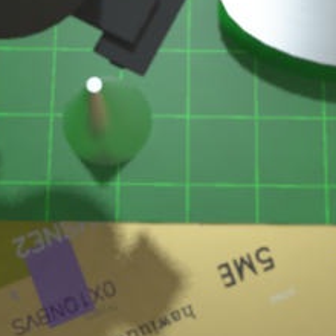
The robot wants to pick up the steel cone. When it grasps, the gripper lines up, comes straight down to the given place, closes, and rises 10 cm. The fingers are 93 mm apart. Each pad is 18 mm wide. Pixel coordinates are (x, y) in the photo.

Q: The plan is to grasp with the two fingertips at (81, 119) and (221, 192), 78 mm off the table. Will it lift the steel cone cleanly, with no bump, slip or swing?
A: No.
